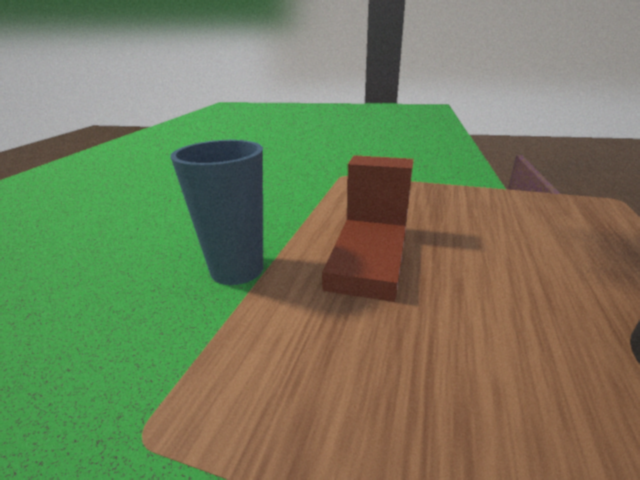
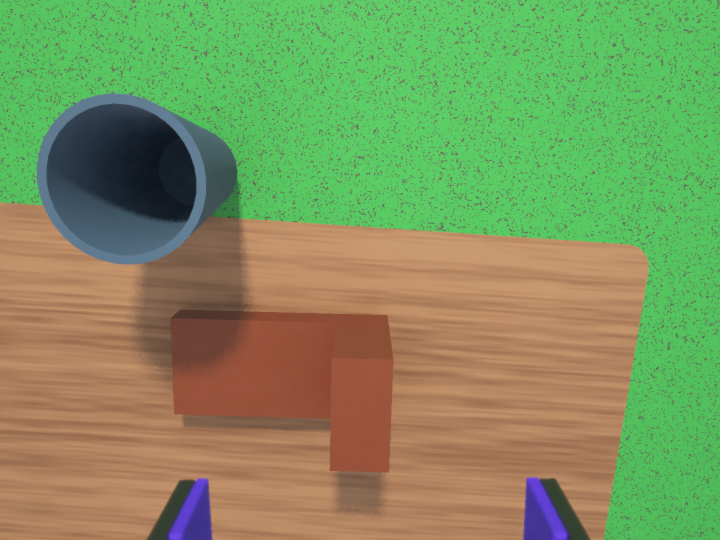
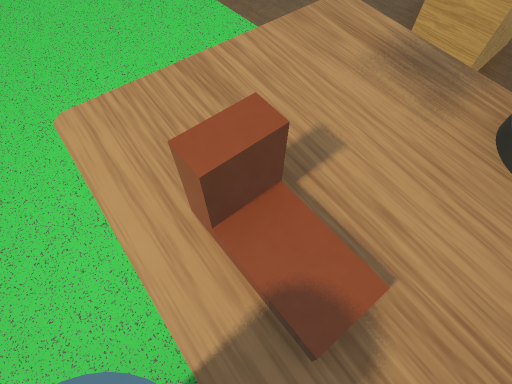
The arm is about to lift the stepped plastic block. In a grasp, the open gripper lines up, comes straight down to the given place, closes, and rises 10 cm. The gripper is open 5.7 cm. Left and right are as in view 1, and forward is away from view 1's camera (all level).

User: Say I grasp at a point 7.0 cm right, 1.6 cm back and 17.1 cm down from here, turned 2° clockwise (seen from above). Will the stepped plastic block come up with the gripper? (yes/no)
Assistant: yes
